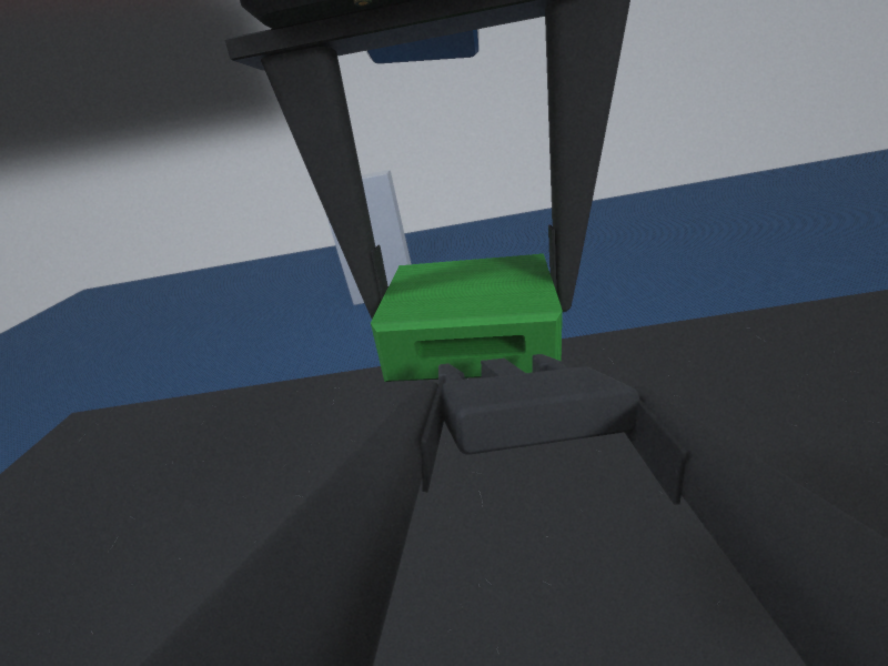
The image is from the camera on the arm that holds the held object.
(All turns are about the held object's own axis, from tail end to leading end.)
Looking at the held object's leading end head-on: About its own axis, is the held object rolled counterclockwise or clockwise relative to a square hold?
clockwise
